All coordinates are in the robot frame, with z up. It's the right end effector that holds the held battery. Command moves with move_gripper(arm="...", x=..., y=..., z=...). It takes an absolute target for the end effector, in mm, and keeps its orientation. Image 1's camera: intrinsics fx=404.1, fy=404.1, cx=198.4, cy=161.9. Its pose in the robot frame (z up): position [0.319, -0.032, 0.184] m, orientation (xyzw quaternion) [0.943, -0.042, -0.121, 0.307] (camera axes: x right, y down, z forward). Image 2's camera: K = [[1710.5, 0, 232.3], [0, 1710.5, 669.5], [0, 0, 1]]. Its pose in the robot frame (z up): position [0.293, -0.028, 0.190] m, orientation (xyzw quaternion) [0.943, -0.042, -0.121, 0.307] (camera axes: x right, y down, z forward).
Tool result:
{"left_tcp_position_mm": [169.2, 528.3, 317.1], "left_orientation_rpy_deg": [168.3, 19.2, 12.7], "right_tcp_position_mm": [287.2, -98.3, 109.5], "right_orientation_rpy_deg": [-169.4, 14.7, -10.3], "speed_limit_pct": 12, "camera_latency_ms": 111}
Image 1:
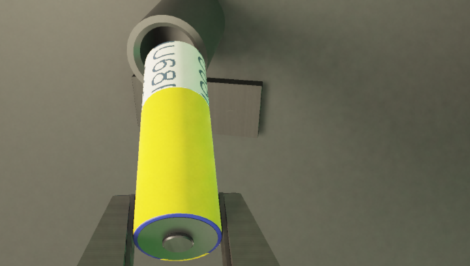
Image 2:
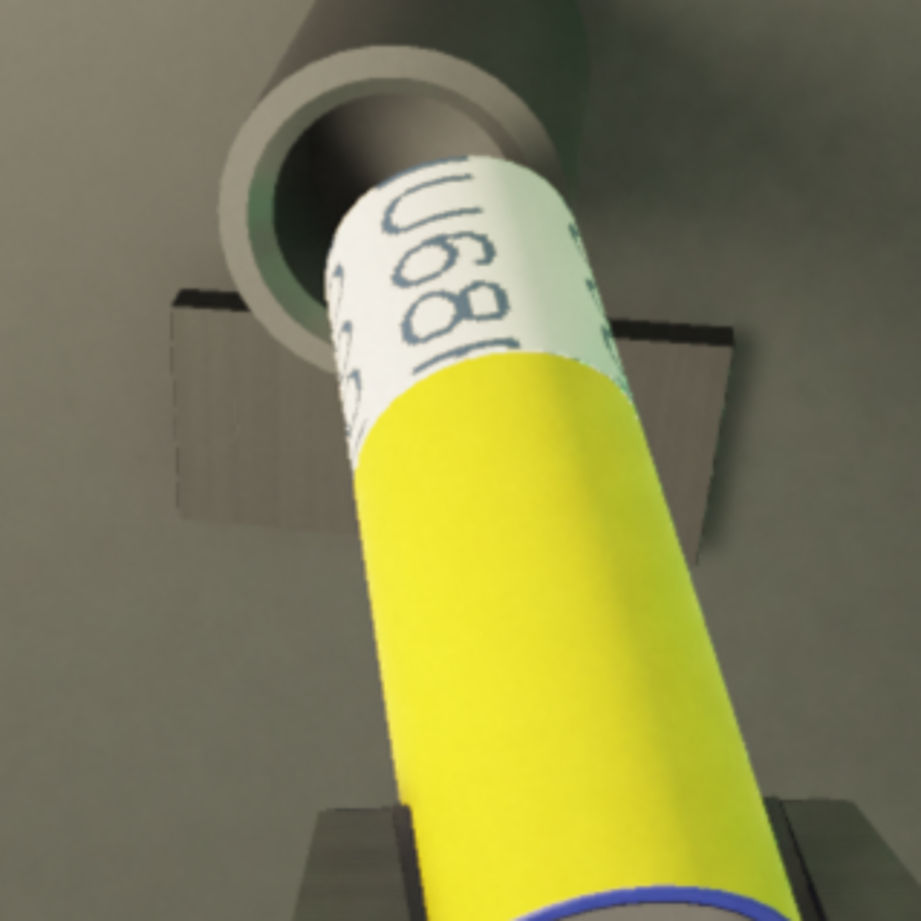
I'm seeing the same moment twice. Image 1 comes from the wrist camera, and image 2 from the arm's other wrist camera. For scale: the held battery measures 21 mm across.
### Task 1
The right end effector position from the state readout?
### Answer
[287.2, -98.3, 109.5]
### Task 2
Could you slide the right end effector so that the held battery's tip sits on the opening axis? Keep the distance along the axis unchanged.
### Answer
move_gripper(arm="right", x=280.5, y=-99.2, z=109.5)
